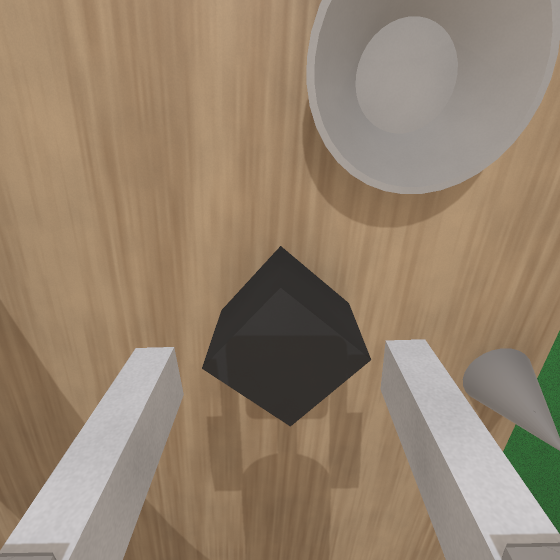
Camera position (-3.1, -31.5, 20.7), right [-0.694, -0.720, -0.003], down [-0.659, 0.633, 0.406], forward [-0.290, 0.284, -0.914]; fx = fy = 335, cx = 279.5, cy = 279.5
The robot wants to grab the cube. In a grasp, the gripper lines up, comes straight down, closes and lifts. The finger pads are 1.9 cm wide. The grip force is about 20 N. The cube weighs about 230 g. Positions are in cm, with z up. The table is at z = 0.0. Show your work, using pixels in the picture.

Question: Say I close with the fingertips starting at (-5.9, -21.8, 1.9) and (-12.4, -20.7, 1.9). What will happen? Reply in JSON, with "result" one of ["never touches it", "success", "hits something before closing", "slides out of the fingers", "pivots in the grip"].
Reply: Open fingertips: (199, 285) and (262, 357)
Their height above the table: 1.9 cm
Way in: a finger hits the cube at (280, 411).
Answer: {"result": "hits something before closing"}
